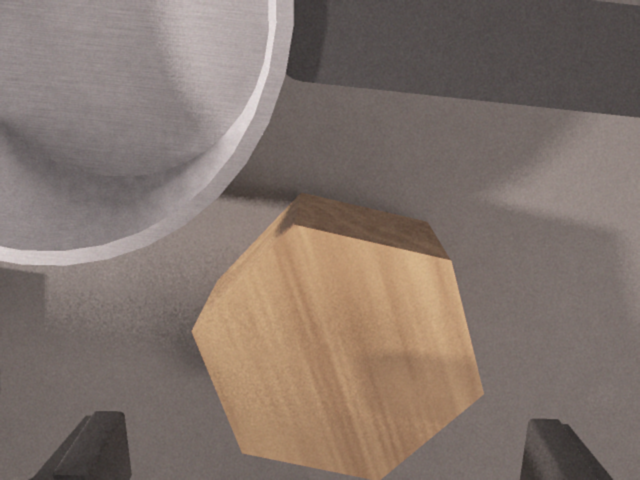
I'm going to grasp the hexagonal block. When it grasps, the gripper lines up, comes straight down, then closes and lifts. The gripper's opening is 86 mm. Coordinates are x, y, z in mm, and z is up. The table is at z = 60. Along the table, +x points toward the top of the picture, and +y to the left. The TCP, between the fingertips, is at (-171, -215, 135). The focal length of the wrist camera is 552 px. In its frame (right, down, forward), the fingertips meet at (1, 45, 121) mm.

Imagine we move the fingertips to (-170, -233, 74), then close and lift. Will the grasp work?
No

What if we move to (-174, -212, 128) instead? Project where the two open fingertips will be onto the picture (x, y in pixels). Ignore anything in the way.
(128, 434) and (498, 441)
